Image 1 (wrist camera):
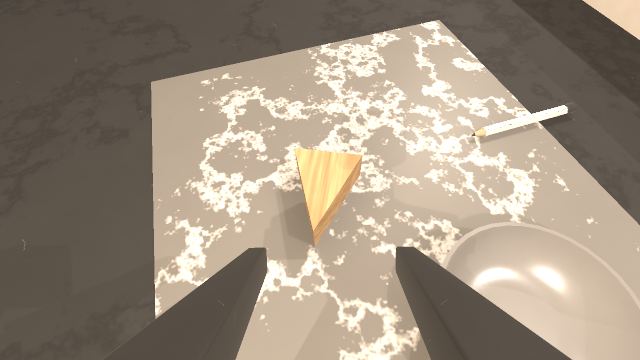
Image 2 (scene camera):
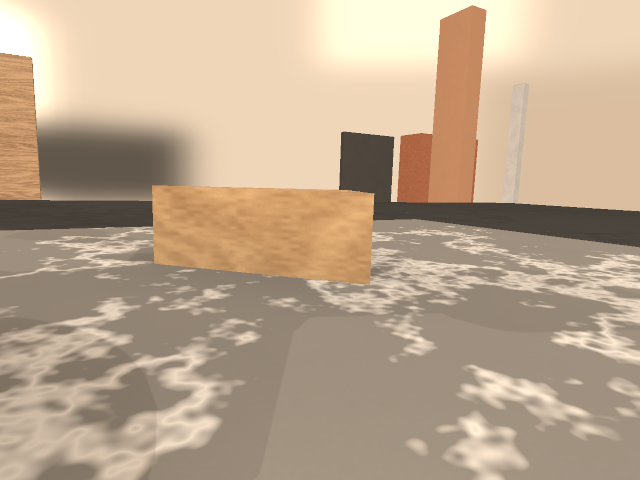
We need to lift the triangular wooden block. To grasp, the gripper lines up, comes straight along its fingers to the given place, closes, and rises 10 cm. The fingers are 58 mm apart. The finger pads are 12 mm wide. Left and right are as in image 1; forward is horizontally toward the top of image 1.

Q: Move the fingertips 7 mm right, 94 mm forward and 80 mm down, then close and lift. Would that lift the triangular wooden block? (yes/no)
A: no

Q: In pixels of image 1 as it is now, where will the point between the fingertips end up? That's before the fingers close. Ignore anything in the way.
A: (337, 183)

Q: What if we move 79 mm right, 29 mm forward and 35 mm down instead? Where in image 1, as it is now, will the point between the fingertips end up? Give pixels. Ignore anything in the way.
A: (465, 230)

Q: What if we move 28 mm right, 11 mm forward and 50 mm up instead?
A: (413, 173)

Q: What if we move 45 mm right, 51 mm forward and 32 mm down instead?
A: (401, 195)

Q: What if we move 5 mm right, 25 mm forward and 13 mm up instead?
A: (340, 197)
